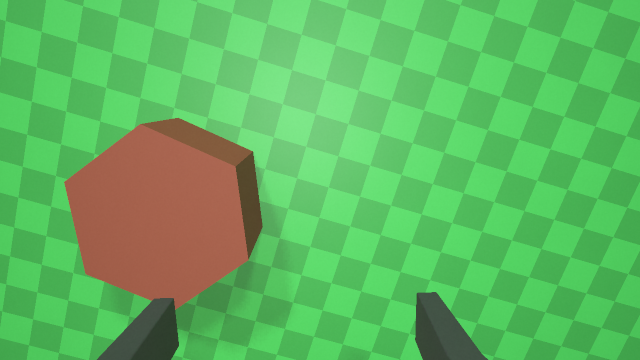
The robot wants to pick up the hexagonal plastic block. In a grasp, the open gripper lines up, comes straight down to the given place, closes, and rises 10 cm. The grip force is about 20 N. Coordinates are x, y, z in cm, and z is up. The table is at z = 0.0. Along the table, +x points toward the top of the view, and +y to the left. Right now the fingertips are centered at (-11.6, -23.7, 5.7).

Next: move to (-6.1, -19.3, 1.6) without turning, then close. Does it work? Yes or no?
No

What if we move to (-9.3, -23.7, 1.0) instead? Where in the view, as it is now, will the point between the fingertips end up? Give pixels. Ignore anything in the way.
(302, 200)

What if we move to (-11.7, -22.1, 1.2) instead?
(262, 259)

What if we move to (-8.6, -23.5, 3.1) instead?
(292, 195)
